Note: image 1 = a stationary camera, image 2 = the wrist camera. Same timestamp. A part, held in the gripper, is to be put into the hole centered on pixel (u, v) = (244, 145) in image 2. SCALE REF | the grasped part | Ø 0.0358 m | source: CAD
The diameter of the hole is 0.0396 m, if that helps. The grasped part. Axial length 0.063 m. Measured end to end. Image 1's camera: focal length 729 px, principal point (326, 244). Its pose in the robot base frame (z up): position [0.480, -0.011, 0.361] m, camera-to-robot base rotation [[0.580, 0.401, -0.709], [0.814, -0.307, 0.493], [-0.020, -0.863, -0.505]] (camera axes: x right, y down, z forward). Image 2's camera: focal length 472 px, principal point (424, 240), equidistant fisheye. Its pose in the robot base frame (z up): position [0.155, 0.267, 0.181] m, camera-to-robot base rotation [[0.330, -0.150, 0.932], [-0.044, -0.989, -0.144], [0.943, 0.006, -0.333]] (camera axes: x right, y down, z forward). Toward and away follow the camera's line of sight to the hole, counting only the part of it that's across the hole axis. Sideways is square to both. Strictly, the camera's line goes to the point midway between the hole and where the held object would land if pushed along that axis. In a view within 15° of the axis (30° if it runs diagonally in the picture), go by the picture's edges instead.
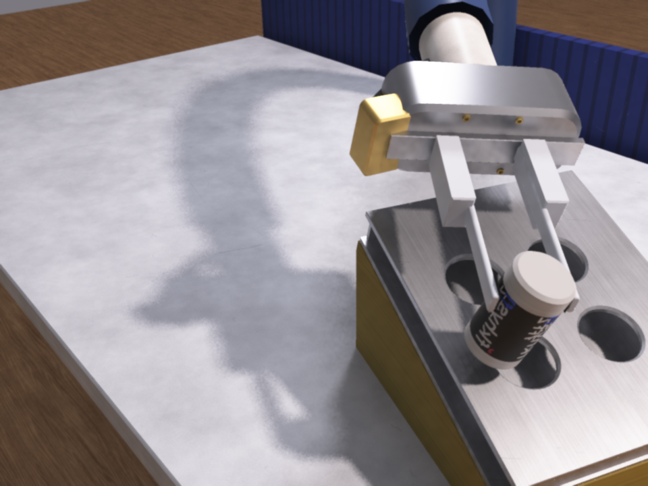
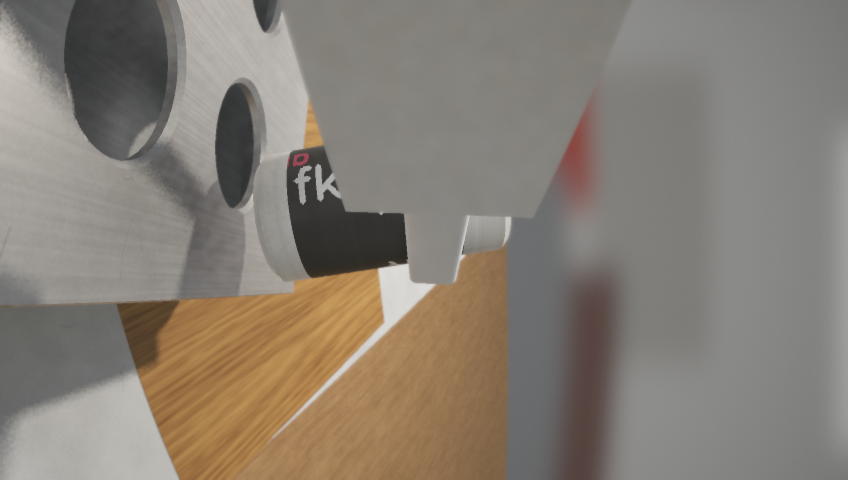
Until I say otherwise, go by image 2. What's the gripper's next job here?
Tilt the part's rear end 11° down in the image and 4° toward the camera, pivoting on its leading end. Move the part 2.2 cm up in the image and 1.2 cm away from the camera. Then push it straight in.

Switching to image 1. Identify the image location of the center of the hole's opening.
(525, 358)

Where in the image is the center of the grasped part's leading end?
(491, 344)

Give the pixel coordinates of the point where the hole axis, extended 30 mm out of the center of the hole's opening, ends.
(541, 329)

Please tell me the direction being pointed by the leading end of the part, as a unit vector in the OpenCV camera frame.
[-0.29, 0.67, 0.69]

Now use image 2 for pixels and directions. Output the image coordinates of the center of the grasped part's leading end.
(271, 219)

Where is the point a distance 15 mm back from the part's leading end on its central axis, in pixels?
(323, 211)

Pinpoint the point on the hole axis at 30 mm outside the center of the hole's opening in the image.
(337, 145)

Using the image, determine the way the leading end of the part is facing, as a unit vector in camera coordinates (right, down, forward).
[-0.99, 0.15, -0.04]

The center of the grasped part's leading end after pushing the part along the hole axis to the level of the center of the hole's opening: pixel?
(227, 218)

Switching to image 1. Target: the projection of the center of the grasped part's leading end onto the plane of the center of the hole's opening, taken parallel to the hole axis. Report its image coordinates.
(485, 358)

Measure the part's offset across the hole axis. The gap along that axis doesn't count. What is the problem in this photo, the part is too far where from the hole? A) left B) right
A

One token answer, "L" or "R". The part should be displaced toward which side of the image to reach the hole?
R
